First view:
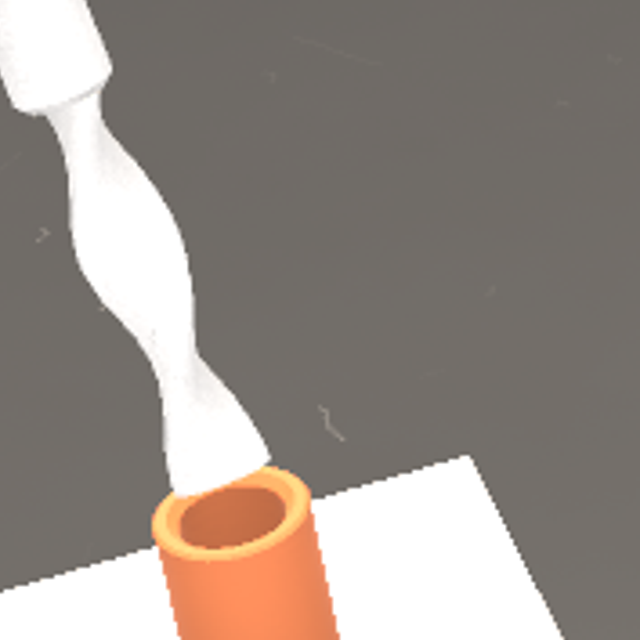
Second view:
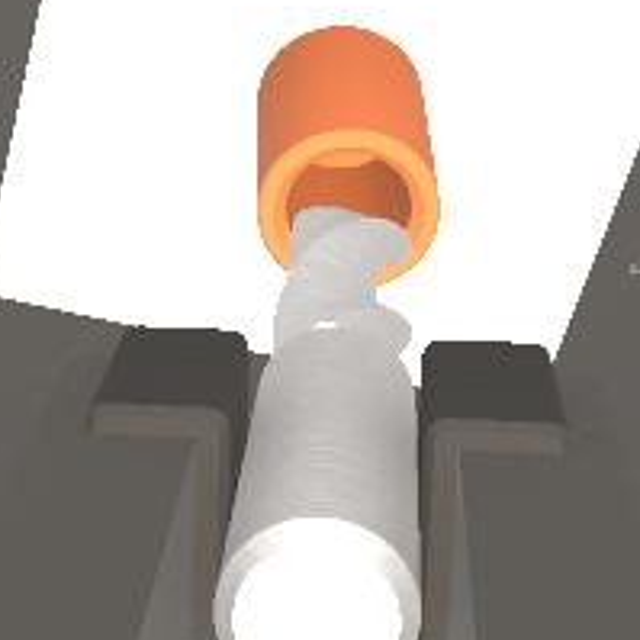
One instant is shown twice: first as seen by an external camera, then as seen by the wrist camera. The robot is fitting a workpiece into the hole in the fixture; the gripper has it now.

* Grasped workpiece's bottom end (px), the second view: (351, 238)
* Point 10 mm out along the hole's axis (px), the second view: (353, 274)
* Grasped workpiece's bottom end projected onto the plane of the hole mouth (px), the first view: (230, 509)
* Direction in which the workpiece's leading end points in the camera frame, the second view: [0.03, -0.30, 0.95]
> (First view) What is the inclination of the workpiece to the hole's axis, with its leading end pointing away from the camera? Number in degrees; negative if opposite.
-14
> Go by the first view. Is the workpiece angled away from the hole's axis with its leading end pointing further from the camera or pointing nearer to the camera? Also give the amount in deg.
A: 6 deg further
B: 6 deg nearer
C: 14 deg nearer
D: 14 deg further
C
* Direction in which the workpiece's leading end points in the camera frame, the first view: [0.33, 0.90, 0.29]
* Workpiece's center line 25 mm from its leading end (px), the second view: (343, 321)
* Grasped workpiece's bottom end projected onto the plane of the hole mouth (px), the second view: (349, 215)
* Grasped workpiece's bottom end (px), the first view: (223, 476)
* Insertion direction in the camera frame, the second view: [-0.03, -0.55, 0.83]
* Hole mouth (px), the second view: (349, 214)
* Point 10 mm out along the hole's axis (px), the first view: (211, 427)
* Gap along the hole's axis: 4.0 mm
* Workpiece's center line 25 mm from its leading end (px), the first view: (131, 253)
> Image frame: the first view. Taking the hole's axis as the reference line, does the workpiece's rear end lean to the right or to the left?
Left
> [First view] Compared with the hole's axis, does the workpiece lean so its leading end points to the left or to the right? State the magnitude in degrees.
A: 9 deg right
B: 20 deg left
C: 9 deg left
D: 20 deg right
A
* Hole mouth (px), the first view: (230, 509)
